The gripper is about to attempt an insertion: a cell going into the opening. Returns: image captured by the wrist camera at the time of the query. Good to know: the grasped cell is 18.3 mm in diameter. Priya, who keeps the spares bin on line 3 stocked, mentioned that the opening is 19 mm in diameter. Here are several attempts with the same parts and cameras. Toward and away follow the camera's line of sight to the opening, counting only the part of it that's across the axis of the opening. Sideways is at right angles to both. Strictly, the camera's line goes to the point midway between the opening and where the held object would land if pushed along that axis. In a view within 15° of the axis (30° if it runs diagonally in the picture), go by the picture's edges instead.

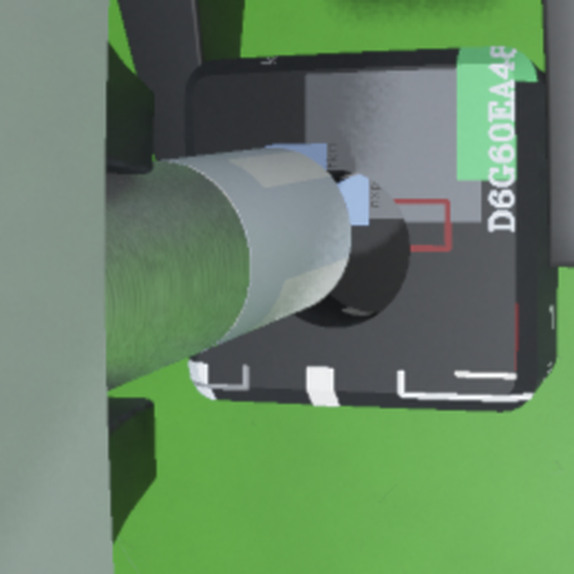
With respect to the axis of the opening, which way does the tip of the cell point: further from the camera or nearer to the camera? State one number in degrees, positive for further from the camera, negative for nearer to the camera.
-7

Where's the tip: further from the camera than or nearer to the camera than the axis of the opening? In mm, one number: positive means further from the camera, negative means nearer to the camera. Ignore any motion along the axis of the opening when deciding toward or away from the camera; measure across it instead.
2

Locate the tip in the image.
(276, 230)

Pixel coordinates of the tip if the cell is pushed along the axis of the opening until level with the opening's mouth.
(310, 227)

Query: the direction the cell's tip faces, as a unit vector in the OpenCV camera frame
[0.35, -0.18, 0.92]

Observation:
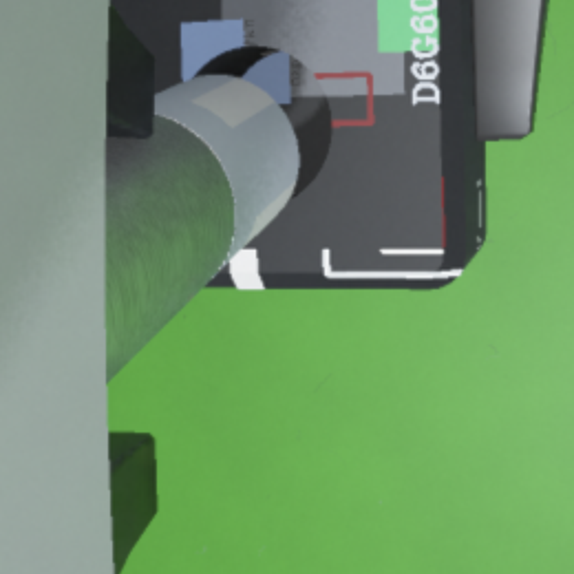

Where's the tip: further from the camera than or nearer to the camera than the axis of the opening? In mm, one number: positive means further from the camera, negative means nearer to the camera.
2

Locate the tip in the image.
(220, 155)

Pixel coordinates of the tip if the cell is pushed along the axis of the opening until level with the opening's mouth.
(239, 151)

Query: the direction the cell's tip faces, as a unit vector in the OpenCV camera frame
[0.16, -0.34, 0.93]

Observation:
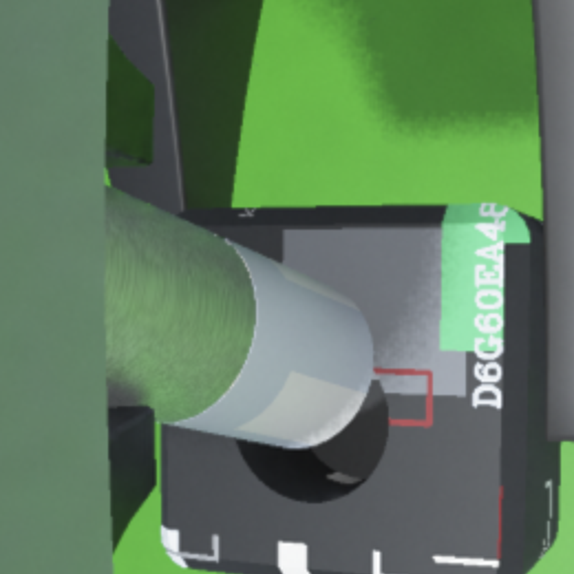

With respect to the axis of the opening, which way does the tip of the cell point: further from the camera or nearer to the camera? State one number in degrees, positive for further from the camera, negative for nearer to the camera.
-6

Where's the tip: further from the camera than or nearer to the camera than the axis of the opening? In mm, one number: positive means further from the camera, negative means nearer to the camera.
-1

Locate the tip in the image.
(300, 364)

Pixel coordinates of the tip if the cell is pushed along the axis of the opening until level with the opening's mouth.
(308, 363)

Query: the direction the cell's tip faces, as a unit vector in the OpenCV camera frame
[0.43, 0.20, 0.88]

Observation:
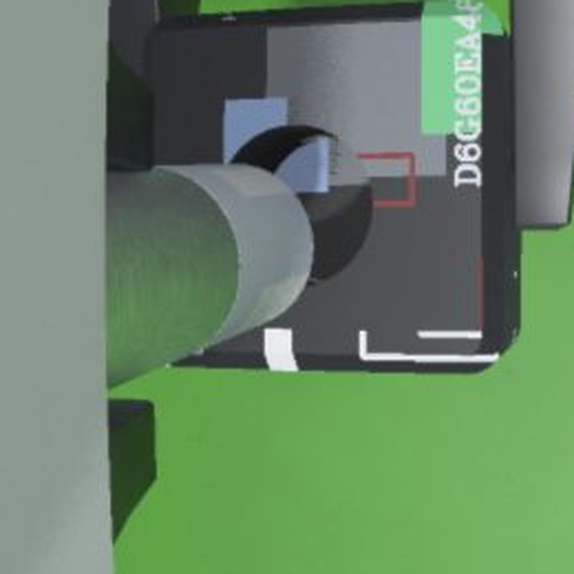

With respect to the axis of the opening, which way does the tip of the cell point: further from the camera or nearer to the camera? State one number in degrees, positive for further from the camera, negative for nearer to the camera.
-1

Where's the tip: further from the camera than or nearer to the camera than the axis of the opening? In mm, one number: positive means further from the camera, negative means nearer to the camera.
5

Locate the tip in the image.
(236, 245)

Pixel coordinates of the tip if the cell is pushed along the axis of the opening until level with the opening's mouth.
(254, 245)

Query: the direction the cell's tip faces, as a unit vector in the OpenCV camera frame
[0.21, -0.13, 0.97]

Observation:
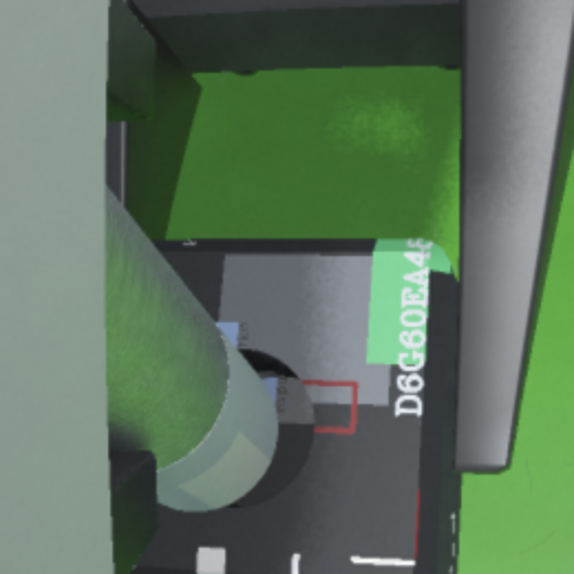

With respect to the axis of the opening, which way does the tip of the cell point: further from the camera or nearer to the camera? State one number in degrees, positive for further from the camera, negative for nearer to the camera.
2

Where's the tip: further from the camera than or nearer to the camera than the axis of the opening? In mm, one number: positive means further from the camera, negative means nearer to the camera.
1

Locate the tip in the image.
(198, 431)

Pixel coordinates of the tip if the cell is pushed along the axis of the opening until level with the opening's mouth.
(218, 439)

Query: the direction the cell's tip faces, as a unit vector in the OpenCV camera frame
[0.09, 0.31, 0.95]

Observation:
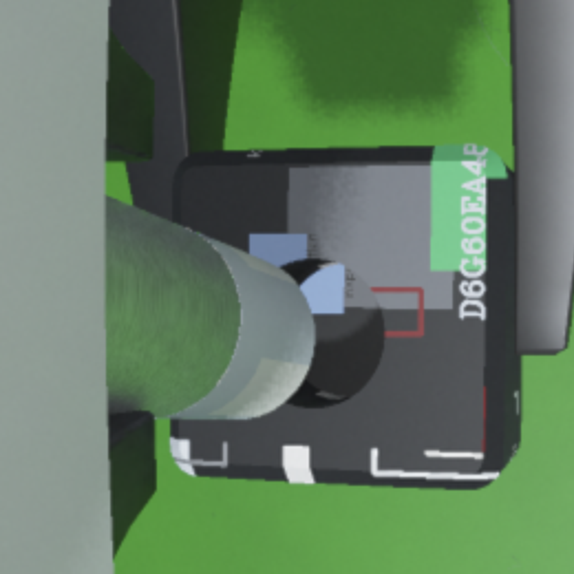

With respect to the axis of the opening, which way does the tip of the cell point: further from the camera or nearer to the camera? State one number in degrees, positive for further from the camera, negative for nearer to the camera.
0

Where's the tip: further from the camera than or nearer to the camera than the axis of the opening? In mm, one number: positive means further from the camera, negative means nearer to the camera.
3

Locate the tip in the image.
(237, 337)

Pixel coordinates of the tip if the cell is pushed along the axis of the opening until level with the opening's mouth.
(286, 333)

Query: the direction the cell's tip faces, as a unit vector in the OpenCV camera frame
[0.22, 0.10, 0.97]

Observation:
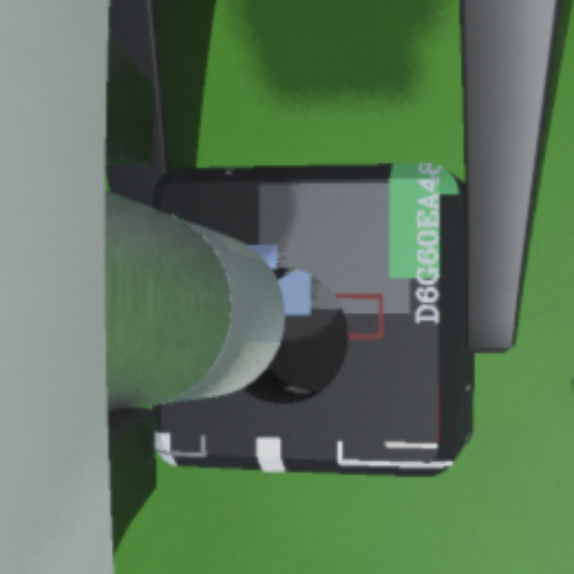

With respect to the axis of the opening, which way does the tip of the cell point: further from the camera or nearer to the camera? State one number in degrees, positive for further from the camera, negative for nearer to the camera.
4

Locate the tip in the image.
(206, 315)

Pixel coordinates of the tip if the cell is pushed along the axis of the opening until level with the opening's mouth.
(280, 307)

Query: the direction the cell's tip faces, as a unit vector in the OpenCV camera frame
[0.11, 0.04, 0.99]

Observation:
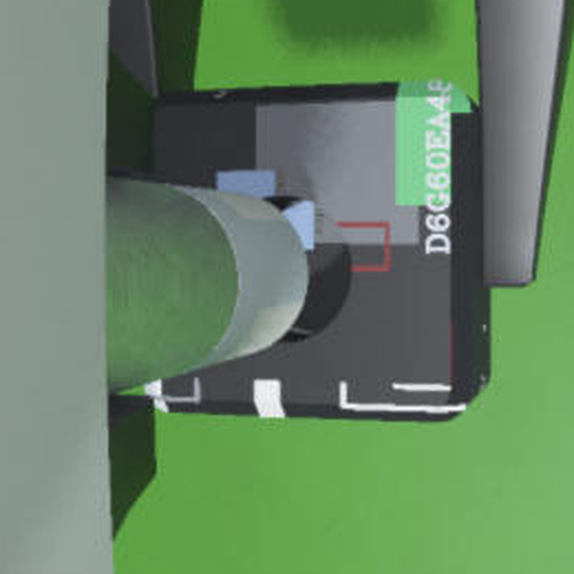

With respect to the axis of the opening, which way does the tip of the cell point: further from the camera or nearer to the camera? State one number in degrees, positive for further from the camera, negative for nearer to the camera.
0

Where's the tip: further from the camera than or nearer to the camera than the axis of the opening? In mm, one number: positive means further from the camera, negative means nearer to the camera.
0

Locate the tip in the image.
(230, 273)

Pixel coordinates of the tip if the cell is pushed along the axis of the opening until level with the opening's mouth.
(280, 269)

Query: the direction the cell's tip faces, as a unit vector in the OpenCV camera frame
[0.19, -0.06, 0.98]
